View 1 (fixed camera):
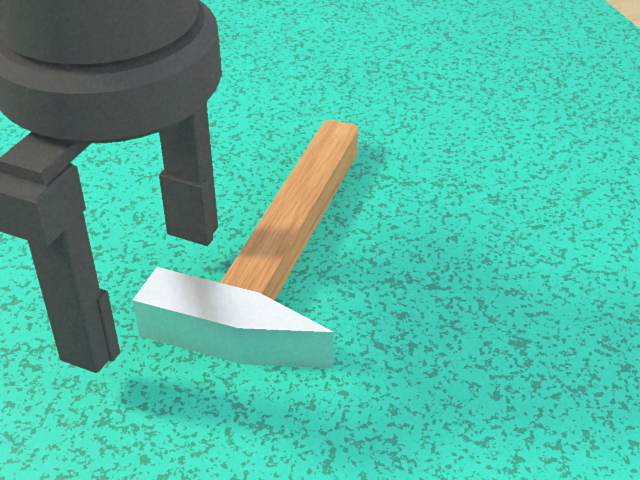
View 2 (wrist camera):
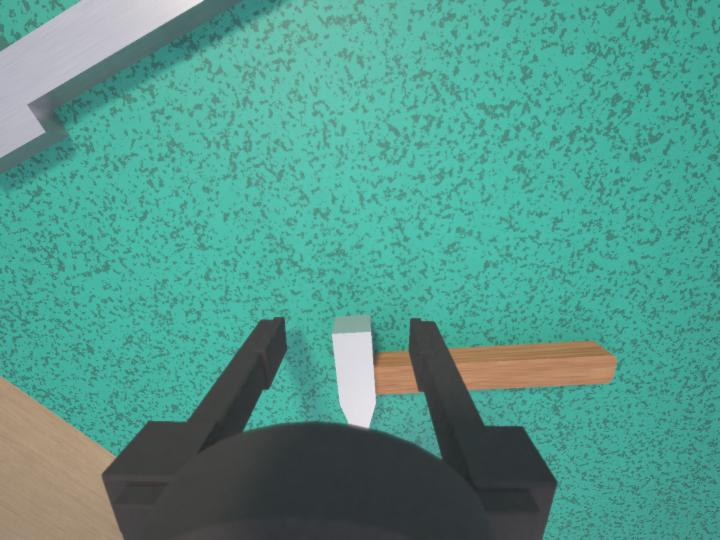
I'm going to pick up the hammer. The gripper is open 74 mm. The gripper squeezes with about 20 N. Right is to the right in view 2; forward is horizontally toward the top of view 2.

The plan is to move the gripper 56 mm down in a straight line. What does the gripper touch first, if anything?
The table
